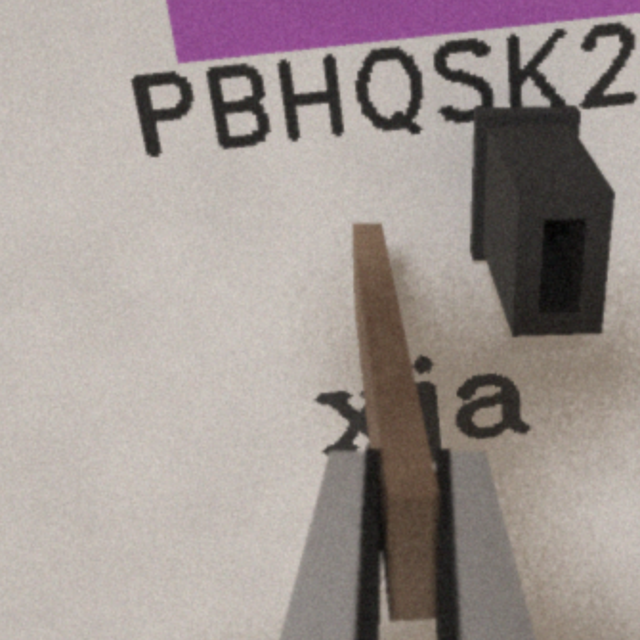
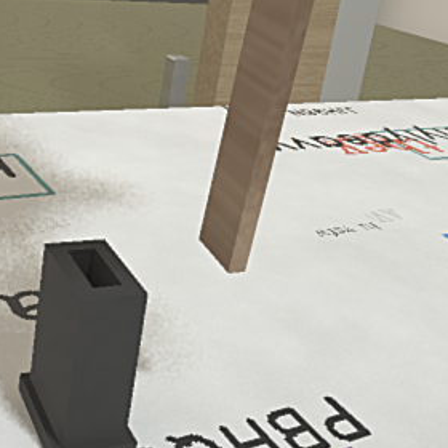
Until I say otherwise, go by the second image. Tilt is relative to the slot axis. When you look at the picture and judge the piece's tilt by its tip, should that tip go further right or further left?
The tip should go further right.

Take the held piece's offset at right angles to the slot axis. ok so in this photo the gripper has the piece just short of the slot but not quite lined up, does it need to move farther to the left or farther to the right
farther to the left

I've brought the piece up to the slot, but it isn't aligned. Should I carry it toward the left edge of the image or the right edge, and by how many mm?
The left edge, 28.4 mm

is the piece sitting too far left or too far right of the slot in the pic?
too far right

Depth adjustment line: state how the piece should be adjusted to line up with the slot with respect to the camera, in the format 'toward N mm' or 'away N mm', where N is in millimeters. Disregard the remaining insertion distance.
toward 14.8 mm

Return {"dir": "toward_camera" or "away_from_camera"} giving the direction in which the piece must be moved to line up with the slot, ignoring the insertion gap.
{"dir": "toward_camera"}

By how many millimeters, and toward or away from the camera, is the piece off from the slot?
14.8 mm away from the camera.

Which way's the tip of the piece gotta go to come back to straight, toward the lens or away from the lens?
Toward
